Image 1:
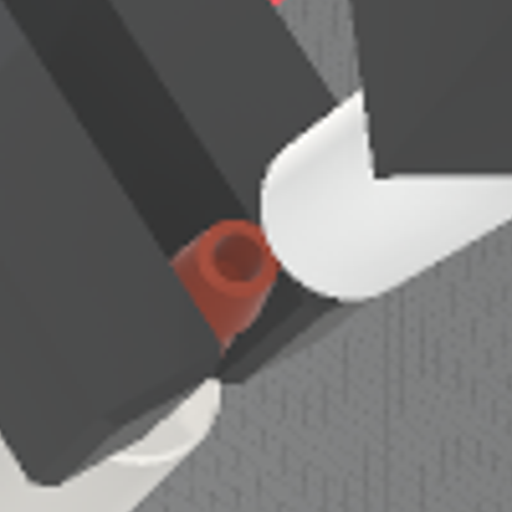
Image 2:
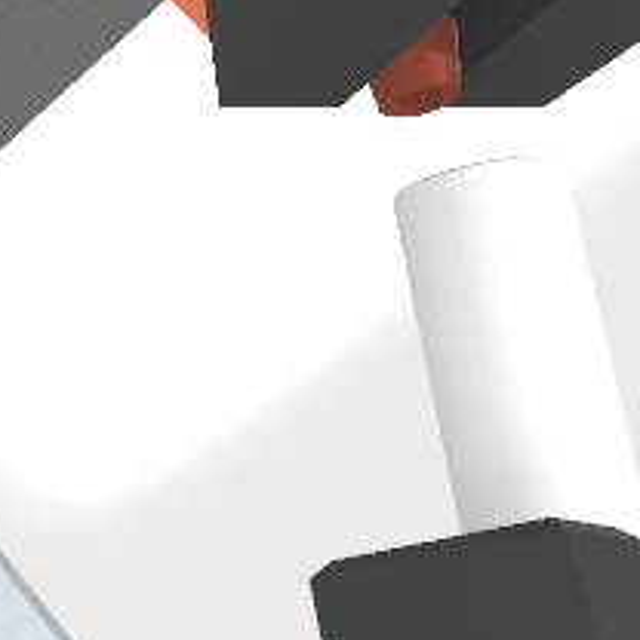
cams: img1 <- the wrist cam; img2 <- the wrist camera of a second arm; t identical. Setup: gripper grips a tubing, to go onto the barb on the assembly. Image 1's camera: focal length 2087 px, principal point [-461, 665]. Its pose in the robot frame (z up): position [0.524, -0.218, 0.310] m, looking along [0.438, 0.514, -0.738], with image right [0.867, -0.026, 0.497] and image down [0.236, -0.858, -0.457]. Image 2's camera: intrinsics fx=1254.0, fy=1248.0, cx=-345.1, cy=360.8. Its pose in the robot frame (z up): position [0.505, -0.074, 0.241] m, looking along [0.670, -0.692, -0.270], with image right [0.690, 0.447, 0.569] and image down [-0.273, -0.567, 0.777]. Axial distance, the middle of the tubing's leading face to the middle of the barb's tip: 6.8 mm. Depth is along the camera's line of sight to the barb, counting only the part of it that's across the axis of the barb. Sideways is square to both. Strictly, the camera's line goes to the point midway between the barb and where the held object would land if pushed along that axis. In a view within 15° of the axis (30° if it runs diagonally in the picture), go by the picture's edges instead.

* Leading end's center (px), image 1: [341, 216]
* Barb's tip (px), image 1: [238, 258]
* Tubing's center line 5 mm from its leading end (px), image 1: [377, 191]
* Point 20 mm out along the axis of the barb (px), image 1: [336, 139]
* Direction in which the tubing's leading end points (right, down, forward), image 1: [-0.15, 0.14, 0.98]
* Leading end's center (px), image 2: [474, 179]
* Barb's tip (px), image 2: [419, 100]
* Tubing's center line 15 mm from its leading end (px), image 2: [510, 340]
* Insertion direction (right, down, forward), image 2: [-0.01, -0.95, 0.32]
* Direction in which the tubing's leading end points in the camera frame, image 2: [-0.09, -0.98, 0.19]
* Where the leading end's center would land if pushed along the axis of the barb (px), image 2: [458, 113]
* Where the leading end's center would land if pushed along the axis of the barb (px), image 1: [307, 253]
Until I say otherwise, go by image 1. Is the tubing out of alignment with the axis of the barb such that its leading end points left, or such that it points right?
Left
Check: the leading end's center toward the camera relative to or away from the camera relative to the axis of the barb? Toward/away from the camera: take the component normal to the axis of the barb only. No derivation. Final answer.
Away
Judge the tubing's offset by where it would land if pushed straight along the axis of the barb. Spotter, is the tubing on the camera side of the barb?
No
